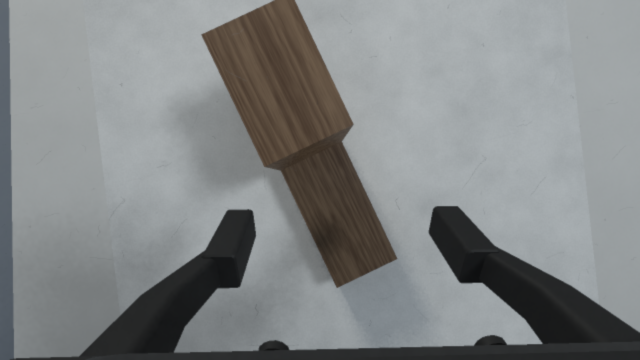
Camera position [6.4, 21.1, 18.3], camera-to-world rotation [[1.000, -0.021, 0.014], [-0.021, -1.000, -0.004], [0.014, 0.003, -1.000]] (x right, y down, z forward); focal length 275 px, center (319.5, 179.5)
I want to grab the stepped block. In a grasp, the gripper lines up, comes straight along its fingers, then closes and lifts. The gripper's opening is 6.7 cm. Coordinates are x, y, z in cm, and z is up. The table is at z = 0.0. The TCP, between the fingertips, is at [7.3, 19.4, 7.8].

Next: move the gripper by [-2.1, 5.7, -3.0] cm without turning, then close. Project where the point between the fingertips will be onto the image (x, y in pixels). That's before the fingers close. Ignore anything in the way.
[290, 96]

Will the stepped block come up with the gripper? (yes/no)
yes

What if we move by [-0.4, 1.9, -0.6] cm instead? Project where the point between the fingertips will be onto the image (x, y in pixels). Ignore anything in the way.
[329, 172]
